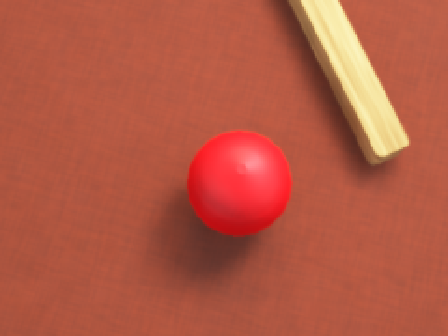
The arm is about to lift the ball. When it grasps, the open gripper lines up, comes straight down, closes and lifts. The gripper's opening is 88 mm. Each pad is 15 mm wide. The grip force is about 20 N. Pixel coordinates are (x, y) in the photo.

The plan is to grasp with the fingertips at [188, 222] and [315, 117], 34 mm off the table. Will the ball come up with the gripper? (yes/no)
yes
